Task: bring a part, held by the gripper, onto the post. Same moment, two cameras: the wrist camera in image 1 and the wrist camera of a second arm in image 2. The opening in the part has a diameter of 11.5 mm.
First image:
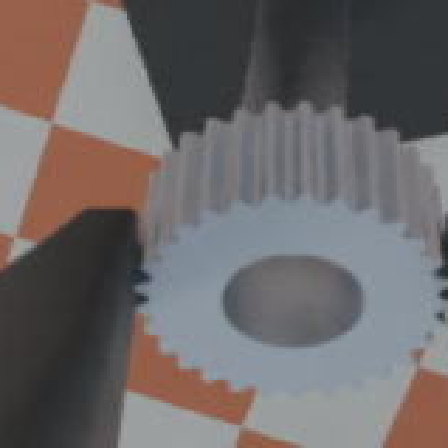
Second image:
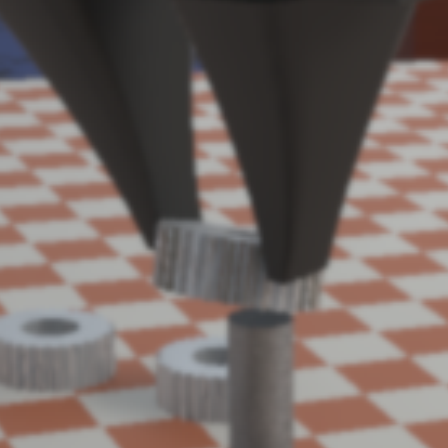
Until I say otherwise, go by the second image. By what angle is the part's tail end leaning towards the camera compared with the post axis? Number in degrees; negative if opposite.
-11
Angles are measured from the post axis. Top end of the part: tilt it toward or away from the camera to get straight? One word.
toward
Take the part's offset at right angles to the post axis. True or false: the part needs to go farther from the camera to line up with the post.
True
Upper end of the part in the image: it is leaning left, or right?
right
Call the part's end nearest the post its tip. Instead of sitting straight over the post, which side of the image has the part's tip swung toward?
Left
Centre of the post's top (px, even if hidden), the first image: [282, 216]
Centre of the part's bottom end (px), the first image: [292, 208]
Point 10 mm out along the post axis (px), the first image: [274, 294]
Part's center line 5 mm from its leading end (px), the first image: [292, 257]
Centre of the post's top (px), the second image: [260, 317]
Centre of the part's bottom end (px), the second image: [236, 296]
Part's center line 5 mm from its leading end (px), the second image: [240, 262]
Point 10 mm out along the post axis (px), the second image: [259, 252]
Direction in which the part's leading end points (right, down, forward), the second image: [-0.16, 0.95, 0.27]
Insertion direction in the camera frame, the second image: [-0.04, 0.88, 0.46]
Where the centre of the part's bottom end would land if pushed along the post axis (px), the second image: [236, 320]
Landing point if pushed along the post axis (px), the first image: [295, 181]
